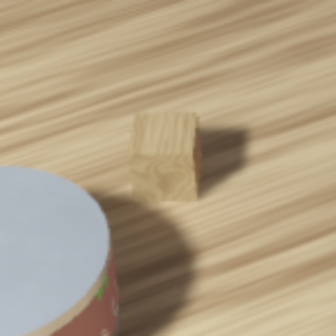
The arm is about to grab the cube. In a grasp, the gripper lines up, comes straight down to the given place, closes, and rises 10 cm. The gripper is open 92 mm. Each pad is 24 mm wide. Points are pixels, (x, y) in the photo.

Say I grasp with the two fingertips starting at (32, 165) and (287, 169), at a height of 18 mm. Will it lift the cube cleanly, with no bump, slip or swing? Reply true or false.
true
